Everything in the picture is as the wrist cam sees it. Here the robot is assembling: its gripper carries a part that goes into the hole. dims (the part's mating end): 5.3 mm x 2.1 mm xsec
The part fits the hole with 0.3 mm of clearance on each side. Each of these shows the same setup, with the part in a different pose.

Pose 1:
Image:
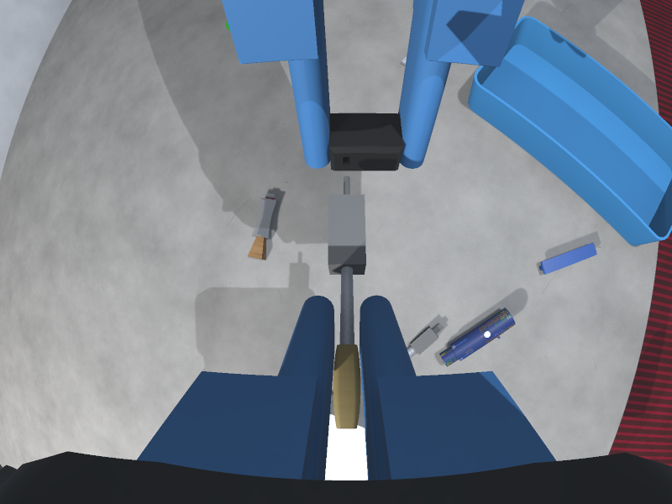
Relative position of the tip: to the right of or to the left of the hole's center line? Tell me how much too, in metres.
0.0000 m

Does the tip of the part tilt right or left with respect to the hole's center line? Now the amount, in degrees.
0°

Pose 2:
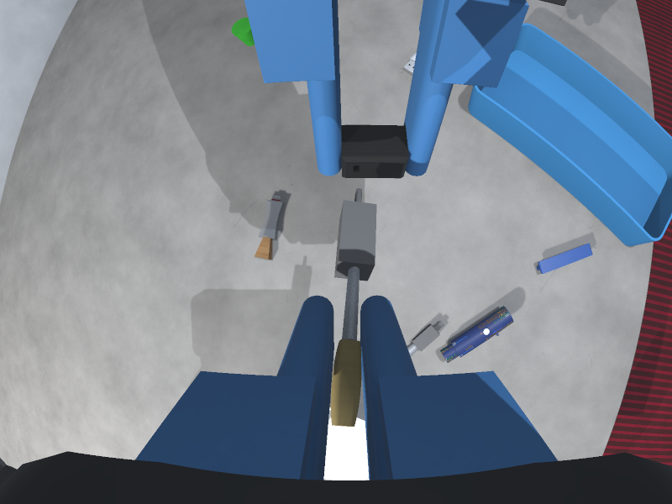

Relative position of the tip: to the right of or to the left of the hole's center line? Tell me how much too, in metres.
Right, 0.0005 m

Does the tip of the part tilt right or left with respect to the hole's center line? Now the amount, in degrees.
Right, 3°

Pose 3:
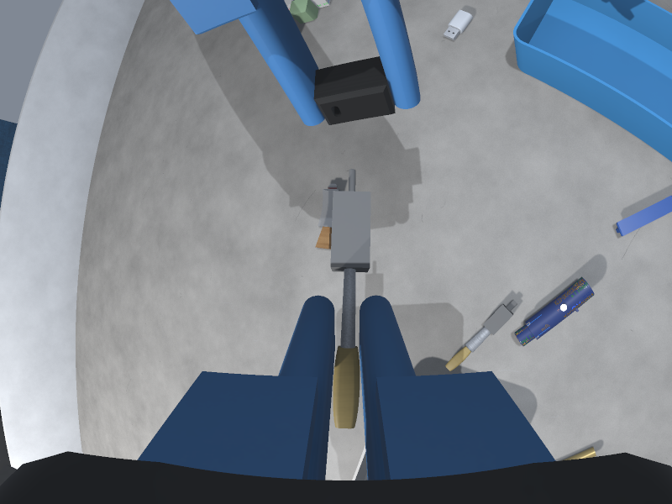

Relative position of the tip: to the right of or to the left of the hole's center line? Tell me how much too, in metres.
Right, 0.0052 m

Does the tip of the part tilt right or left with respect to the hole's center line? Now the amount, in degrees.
Right, 1°

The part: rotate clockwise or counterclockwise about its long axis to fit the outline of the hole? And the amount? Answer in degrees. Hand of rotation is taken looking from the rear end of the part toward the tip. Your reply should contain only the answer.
Counterclockwise, 17°

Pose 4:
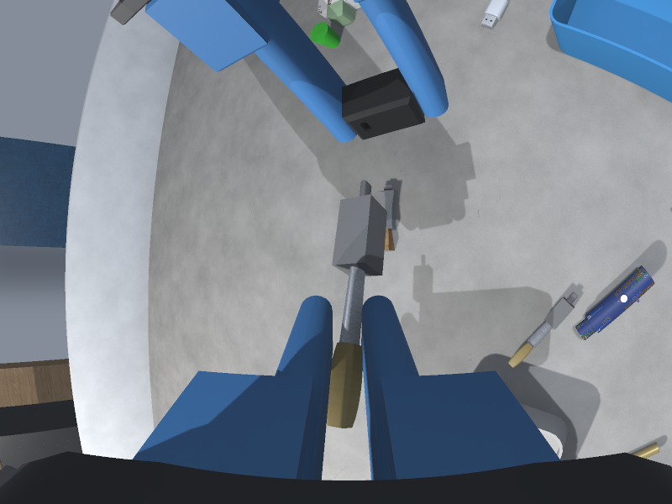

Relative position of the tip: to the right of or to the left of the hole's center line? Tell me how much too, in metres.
Left, 0.0007 m

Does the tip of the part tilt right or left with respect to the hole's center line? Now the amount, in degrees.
Right, 6°

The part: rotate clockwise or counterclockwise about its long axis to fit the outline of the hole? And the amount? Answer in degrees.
Clockwise, 2°

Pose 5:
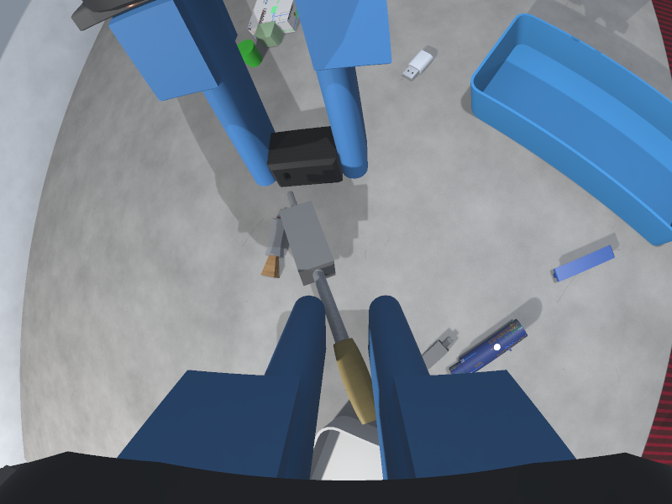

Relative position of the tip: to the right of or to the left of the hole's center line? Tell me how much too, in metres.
Right, 0.0017 m

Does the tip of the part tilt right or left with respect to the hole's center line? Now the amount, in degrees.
Left, 19°

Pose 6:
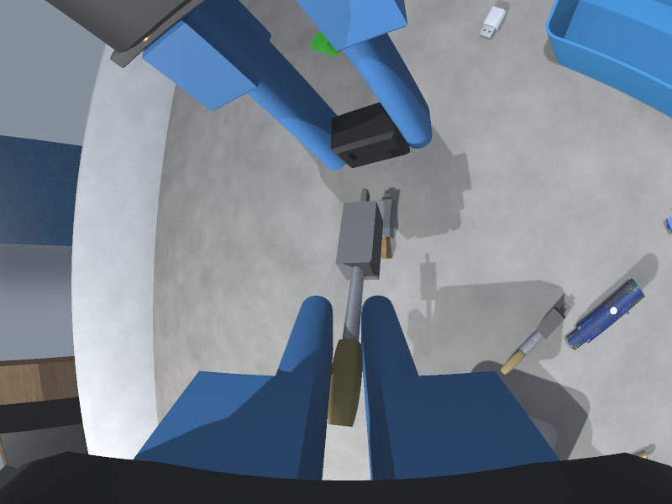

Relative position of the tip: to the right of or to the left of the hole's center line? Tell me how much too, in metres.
Right, 0.0042 m

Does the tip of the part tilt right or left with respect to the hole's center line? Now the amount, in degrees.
Right, 5°

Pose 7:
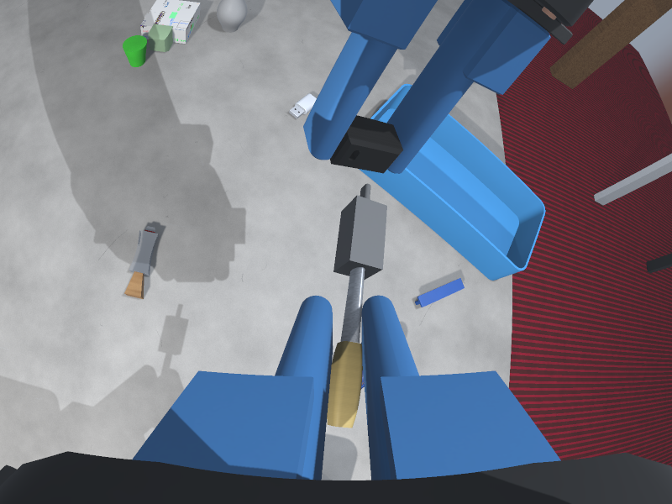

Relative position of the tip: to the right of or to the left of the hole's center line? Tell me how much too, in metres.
Right, 0.0008 m

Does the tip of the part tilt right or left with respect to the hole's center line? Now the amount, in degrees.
Right, 18°

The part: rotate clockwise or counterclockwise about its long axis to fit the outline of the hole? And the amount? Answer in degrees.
Clockwise, 3°

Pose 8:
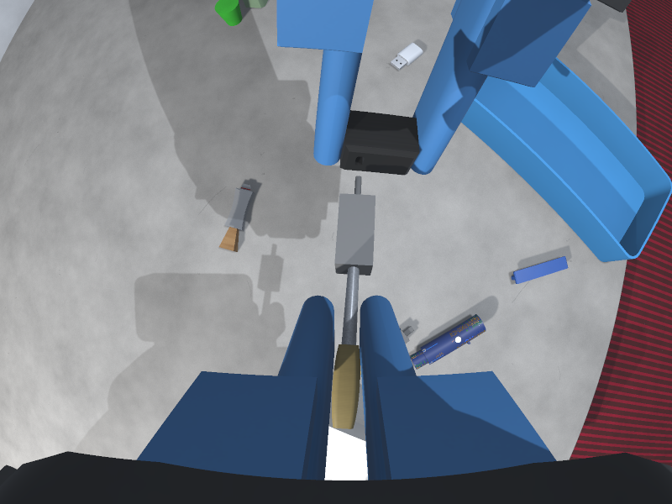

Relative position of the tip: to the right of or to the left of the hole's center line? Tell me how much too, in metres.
Left, 0.0003 m

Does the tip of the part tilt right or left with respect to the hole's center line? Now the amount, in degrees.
Right, 2°
